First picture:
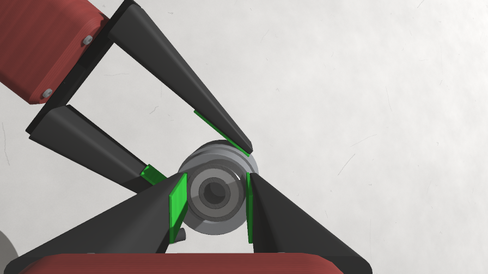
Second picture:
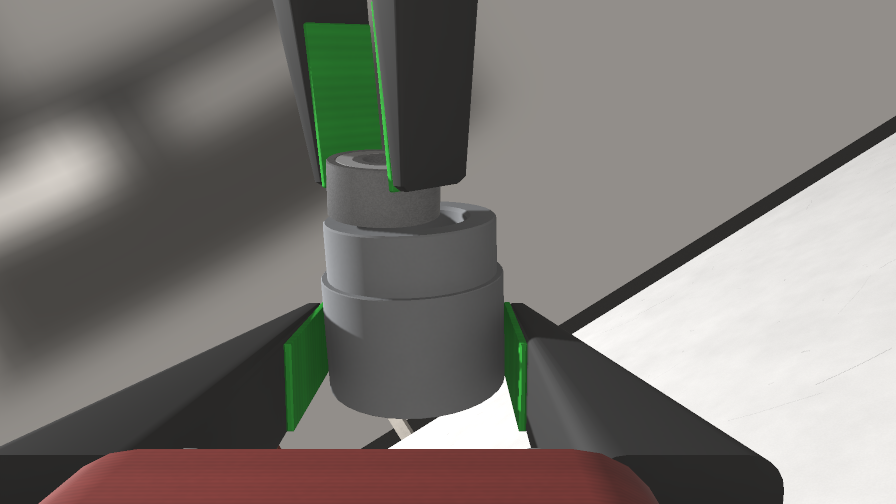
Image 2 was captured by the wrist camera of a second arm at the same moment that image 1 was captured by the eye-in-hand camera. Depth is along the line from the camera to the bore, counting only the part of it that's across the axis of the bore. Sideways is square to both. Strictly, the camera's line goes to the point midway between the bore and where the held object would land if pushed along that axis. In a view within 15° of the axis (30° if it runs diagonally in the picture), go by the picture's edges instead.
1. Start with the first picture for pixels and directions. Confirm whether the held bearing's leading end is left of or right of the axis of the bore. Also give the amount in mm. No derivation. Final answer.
right, 1.4 mm

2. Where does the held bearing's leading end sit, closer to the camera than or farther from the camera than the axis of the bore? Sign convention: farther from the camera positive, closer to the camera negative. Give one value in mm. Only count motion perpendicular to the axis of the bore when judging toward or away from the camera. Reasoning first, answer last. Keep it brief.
The first picture: leading end at x=220, y=186, bore at x=213, y=194
The second picture: leading end at x=384, y=211, bore at x=409, y=216
Let g be the gap along the axis, d the offset away from the first picture's camera, and s the offset to the right in the first picture
s ≈ 1.4 mm
In the first picture it looks -5.2 mm out along the axis: 0.3 g + 0.95 d - 0.01 s = -5.2
In the second picture it looks 1.4 mm out along the axis: 0.98 g + 0.04 d + 0.2 s = 1.4
Solving: g = 1.4 mm, d = -5.9 mm
So: -5.9

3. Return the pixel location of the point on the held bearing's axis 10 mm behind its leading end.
x=215, y=191

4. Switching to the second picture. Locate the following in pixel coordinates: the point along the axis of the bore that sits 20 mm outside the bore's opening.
x=405, y=131

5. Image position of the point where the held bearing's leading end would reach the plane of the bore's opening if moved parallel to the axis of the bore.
x=384, y=217

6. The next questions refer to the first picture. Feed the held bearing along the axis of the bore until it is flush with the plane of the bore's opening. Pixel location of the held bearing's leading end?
x=220, y=185

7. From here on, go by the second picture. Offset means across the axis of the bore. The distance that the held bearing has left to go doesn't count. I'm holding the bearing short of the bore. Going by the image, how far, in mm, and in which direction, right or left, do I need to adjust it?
6.0 mm, right

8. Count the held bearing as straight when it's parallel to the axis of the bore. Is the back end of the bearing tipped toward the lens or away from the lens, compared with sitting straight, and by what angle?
Toward the lens, 5°

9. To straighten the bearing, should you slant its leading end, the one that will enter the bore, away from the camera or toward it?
toward
